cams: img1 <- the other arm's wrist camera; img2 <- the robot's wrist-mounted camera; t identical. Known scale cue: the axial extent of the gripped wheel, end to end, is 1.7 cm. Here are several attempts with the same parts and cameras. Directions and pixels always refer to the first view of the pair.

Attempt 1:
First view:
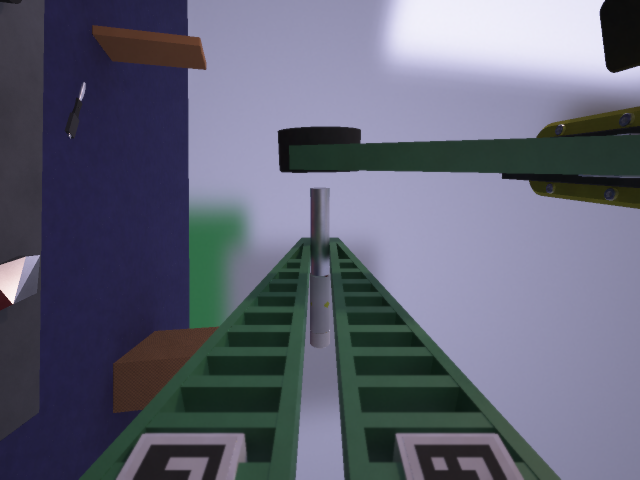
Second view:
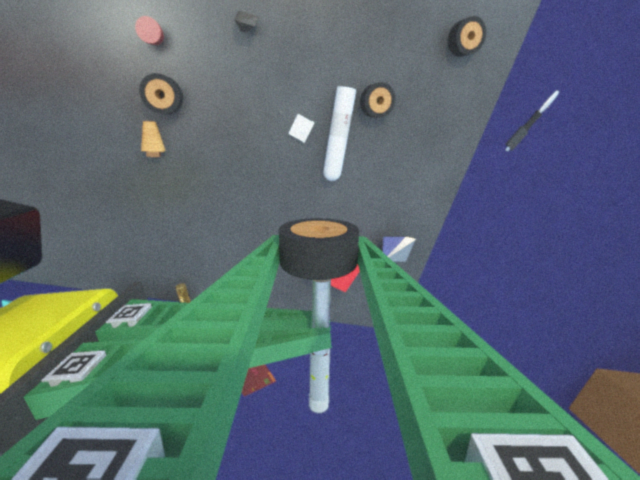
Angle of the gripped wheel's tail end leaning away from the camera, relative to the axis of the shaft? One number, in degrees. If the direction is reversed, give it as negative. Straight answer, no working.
0
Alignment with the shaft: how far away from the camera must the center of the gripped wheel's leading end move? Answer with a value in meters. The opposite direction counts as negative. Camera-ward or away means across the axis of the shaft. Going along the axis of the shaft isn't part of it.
0.002
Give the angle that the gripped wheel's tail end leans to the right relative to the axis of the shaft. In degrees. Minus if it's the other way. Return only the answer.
-1
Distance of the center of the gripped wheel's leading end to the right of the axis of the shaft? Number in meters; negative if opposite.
0.000
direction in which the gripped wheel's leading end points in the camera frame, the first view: [0.02, 0.97, 0.24]

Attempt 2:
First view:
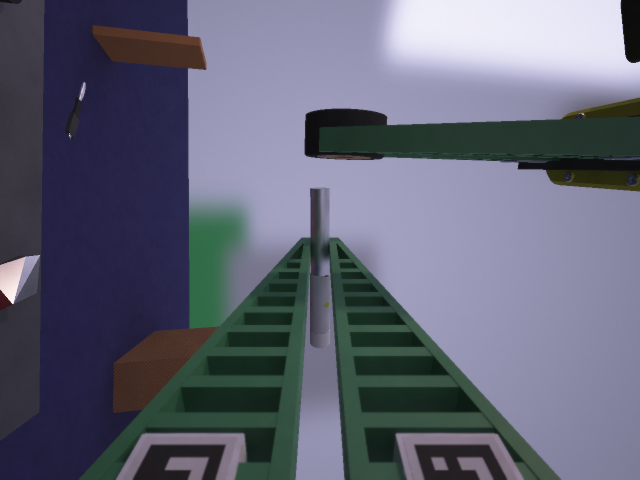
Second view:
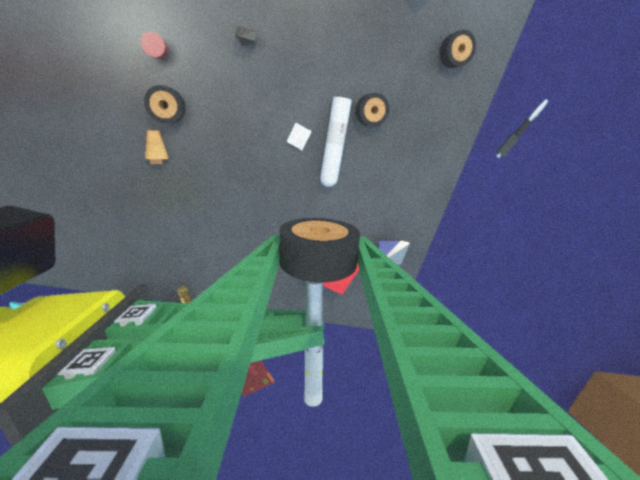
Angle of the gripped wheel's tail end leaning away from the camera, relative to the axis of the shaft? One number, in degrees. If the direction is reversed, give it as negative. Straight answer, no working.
2
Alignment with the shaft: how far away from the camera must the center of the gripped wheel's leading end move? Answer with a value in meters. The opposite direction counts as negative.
-0.002
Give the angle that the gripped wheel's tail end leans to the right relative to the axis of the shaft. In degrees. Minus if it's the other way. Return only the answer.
2
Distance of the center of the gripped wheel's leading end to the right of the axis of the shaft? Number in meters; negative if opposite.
0.011
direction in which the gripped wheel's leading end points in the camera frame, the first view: [-0.04, 0.98, 0.19]

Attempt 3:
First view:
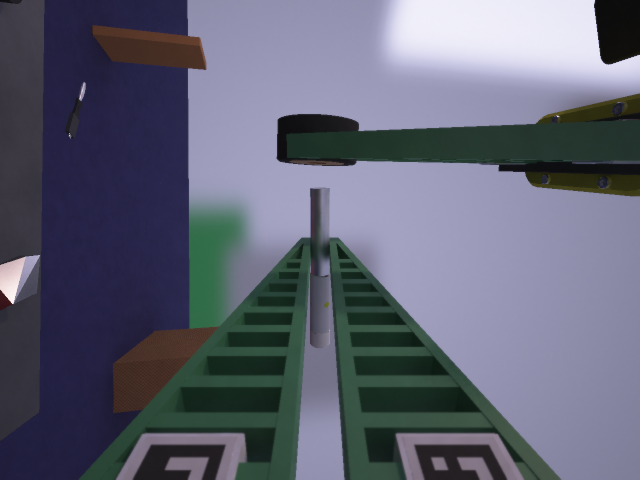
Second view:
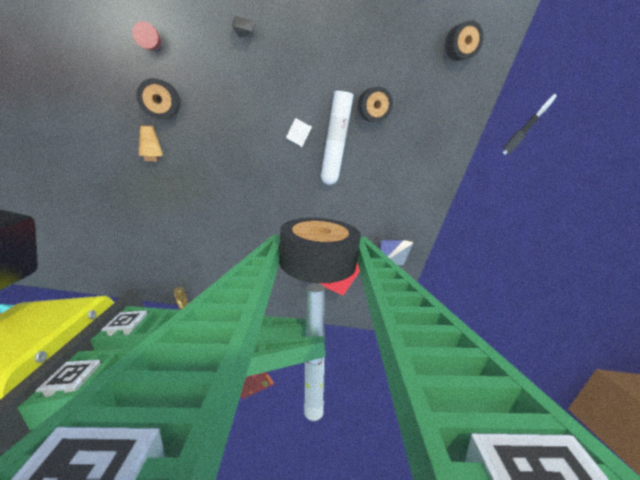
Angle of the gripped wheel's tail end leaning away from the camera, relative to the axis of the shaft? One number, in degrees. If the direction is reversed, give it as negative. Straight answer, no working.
4
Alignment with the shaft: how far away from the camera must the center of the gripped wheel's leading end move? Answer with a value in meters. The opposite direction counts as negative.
-0.001
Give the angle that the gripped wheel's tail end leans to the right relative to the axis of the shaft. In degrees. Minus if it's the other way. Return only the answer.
3
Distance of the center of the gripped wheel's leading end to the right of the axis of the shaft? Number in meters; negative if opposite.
-0.001
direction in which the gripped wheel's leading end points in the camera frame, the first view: [-0.05, 0.98, 0.17]
